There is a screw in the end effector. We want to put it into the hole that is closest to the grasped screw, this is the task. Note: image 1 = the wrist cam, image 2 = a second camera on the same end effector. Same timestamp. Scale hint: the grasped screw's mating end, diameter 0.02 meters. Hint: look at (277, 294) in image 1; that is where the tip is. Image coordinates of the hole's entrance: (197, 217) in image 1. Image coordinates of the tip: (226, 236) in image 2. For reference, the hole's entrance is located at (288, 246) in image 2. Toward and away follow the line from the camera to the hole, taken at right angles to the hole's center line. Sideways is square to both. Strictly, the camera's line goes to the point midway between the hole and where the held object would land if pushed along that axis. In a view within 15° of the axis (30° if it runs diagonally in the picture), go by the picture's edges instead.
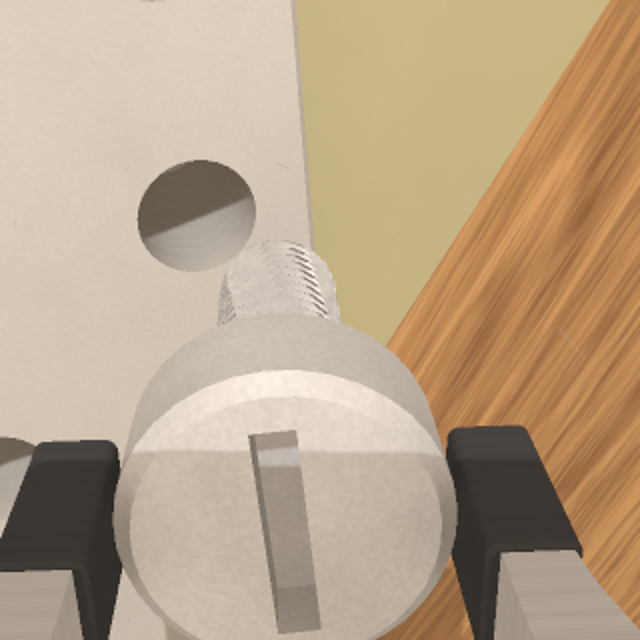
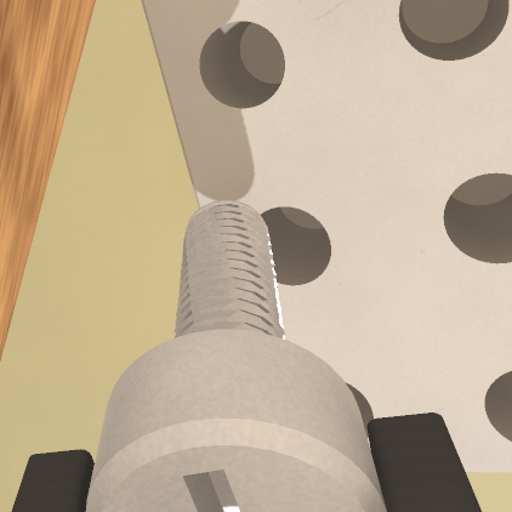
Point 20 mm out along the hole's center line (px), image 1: (222, 274)
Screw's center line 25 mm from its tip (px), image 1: (279, 352)
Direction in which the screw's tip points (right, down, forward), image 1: [-0.05, -0.51, 0.86]
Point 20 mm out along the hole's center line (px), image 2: (272, 280)
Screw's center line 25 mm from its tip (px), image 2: (228, 300)
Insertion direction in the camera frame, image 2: [0.37, -0.24, 0.90]
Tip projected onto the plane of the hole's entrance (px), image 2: (240, 216)
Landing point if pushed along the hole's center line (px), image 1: (257, 255)

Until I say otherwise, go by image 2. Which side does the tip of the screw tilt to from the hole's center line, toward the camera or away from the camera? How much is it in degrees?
0°

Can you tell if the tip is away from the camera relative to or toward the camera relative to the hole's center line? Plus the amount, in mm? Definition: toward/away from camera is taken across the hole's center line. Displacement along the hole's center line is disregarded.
1 mm toward

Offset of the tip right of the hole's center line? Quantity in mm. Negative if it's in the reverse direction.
-14

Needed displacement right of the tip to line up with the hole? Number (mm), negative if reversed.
14

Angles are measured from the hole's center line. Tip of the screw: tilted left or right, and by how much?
Left by 18°
